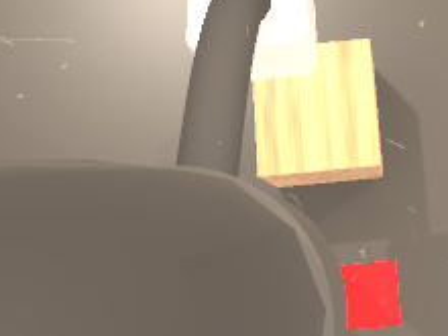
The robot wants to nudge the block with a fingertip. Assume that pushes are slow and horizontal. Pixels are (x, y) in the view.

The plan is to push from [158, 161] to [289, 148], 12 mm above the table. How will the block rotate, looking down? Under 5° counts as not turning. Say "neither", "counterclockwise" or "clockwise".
counterclockwise
